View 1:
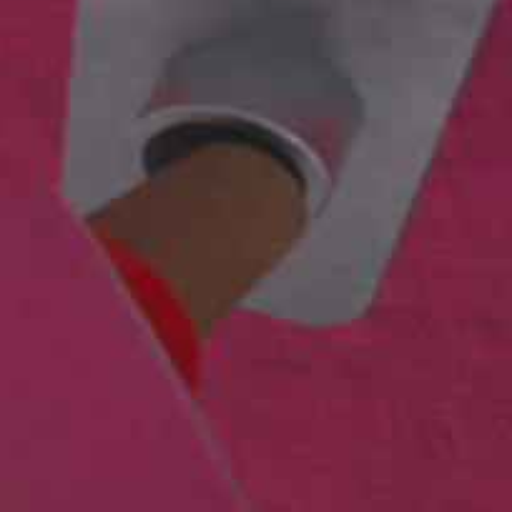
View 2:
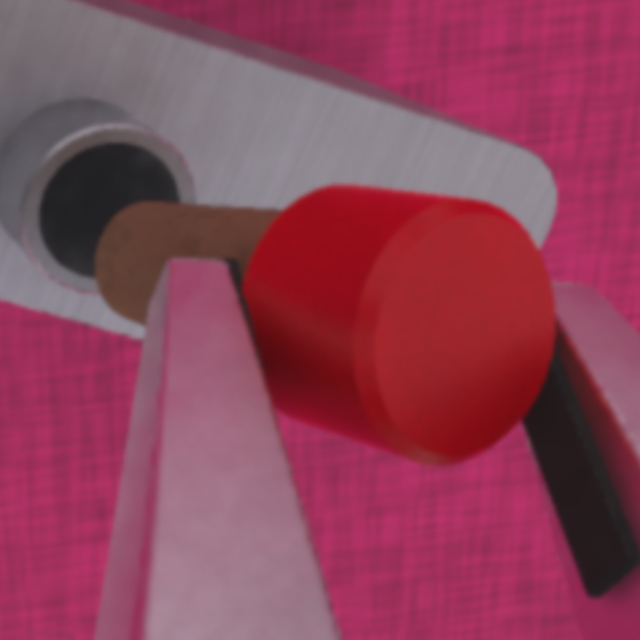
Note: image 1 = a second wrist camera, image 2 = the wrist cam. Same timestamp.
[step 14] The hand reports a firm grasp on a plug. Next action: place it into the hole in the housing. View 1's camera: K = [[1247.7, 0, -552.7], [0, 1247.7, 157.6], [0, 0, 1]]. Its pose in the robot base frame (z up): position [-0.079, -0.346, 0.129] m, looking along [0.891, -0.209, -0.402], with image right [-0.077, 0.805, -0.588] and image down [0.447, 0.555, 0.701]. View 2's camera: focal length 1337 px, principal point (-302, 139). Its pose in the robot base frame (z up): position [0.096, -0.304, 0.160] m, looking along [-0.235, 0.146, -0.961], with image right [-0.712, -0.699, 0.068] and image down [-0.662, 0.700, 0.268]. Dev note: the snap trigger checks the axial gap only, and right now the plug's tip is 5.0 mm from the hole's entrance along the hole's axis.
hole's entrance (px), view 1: (221, 174)
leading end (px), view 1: (240, 199)
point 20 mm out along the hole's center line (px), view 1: (149, 323)
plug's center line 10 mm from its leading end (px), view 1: (178, 247)
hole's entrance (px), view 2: (109, 211)
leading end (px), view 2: (145, 261)
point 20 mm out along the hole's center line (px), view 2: (191, 283)
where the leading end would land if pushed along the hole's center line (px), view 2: (126, 244)
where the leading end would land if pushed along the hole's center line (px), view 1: (257, 162)
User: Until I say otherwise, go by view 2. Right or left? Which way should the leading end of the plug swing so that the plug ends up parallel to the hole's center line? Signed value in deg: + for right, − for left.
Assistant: 16.8
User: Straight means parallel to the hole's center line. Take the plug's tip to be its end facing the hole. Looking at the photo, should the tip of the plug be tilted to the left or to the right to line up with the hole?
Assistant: To the right.
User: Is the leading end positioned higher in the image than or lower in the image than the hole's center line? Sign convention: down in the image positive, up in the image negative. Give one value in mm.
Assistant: 3.6
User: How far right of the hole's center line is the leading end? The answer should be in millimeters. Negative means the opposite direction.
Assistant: 2.1
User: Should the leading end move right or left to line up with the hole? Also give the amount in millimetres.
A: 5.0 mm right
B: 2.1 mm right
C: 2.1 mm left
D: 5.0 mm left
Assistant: C
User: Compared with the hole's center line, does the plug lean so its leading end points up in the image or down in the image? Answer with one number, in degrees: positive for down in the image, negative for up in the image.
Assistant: 10.7
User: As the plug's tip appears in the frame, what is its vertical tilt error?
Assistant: Tip tilted down
